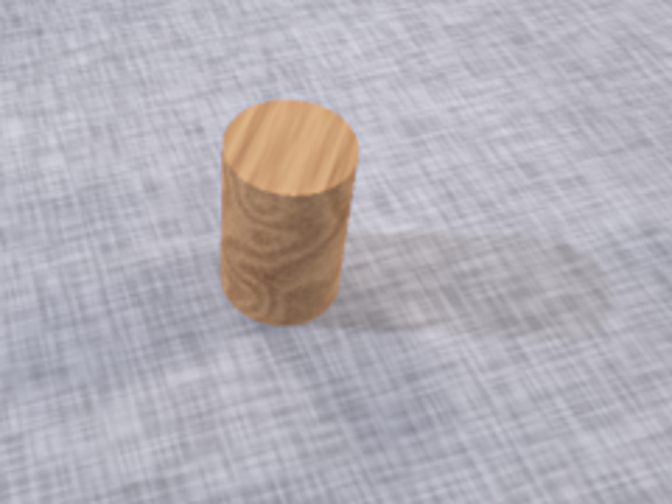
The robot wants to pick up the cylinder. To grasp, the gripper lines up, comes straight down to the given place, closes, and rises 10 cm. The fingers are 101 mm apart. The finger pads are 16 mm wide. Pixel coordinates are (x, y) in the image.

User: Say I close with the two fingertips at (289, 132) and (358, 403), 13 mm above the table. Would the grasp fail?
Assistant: No
